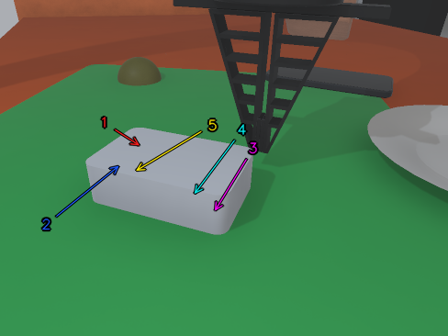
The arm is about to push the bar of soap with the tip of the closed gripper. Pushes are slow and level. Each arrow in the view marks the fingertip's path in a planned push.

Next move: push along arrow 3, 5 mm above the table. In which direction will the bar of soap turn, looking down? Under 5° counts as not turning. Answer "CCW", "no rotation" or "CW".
CW

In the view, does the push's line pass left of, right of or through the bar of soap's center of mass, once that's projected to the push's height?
Right of it

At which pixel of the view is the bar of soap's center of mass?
(173, 174)

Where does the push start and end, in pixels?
From (246, 159) to (215, 209)
